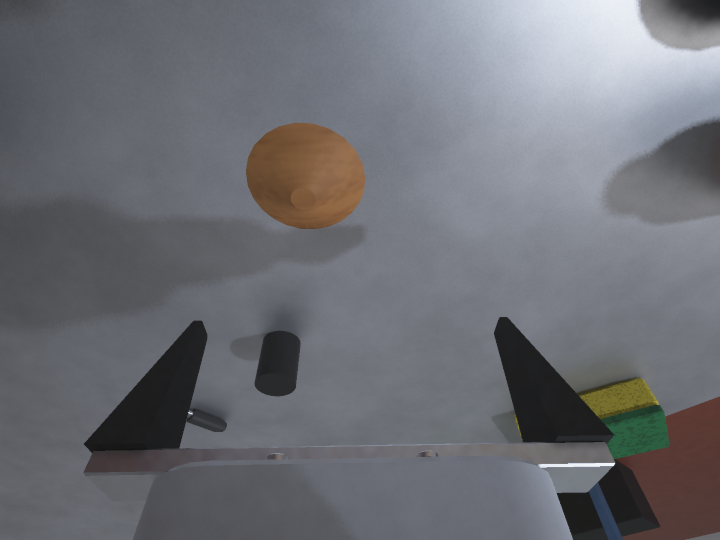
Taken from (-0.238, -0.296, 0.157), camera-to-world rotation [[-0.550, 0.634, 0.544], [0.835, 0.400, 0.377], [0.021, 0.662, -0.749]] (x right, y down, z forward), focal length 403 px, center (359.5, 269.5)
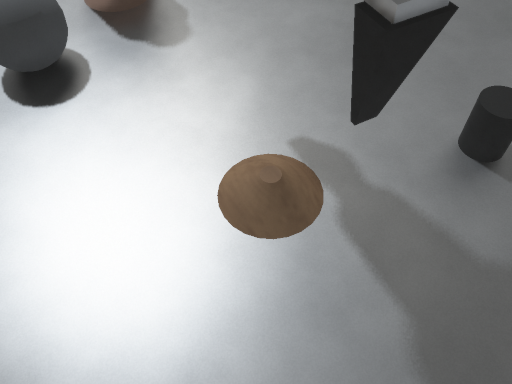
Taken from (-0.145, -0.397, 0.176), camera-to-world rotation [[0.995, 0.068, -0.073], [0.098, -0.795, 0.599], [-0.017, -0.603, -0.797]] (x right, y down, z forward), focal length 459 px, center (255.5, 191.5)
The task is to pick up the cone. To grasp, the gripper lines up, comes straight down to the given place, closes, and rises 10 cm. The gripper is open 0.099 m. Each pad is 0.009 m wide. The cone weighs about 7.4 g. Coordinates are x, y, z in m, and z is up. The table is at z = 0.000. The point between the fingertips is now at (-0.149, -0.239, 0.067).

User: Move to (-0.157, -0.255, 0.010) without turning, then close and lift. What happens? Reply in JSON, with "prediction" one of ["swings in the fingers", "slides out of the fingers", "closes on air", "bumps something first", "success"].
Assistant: {"prediction": "slides out of the fingers"}

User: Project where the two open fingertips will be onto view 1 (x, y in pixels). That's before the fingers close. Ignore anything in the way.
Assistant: (210, 199) and (446, 198)

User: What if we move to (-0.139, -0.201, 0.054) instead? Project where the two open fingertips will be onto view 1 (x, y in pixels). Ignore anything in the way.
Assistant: (295, 348) and (534, 345)

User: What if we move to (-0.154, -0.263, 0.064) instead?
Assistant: (136, 286) and (450, 284)

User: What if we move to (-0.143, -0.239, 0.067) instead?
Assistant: (198, 338) and (483, 334)
